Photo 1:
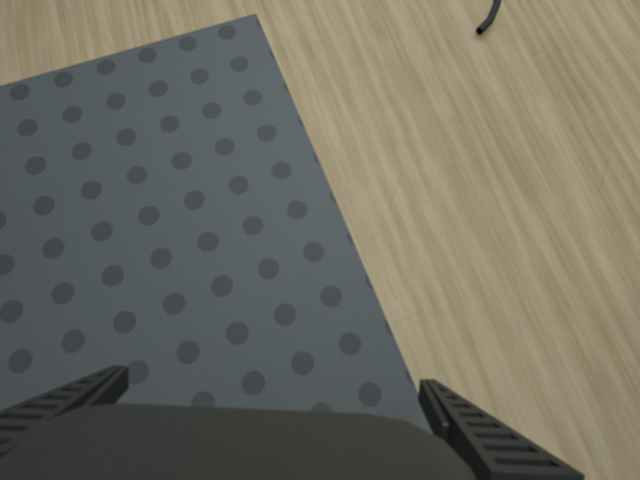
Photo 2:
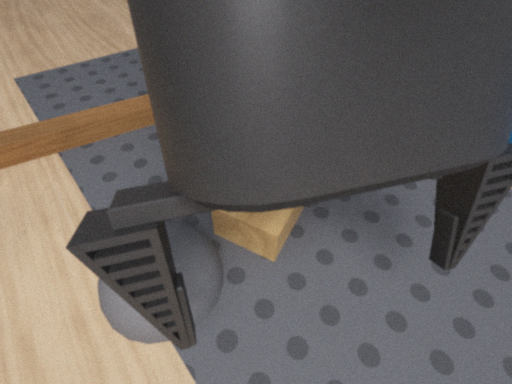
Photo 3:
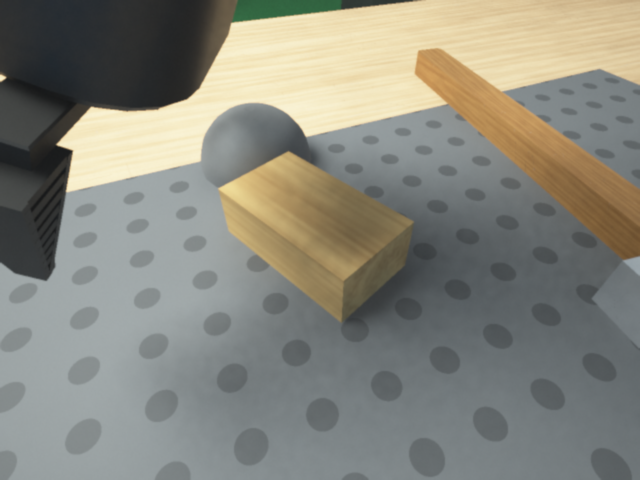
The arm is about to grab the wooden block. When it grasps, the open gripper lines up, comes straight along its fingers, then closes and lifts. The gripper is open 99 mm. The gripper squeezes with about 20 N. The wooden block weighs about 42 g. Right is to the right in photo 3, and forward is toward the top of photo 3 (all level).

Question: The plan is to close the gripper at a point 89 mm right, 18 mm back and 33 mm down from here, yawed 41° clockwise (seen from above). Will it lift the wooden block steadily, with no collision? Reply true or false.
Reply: true
